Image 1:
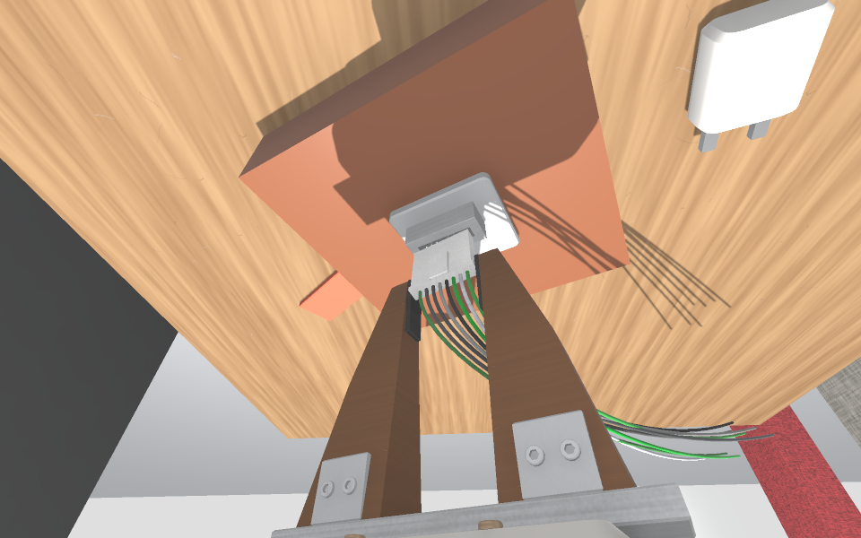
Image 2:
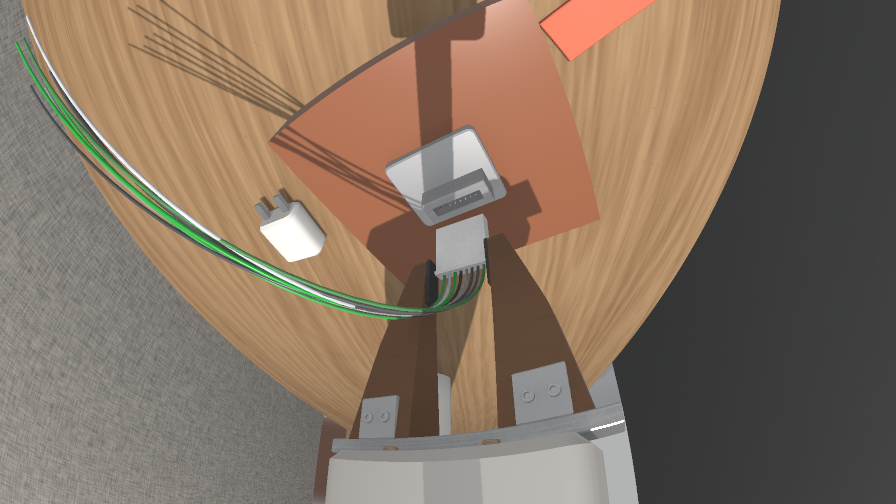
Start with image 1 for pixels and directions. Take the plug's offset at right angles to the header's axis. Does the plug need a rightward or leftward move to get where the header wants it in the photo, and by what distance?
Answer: Rightward, 1 mm

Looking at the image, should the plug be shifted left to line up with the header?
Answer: No

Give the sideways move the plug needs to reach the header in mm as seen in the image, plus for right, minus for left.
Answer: +1 mm

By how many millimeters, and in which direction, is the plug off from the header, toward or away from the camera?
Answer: 6 mm toward the camera

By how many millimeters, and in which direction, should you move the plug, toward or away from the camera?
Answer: 6 mm away from the camera

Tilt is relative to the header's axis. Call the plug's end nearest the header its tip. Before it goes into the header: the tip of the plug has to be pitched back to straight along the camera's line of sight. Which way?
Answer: Toward the lens
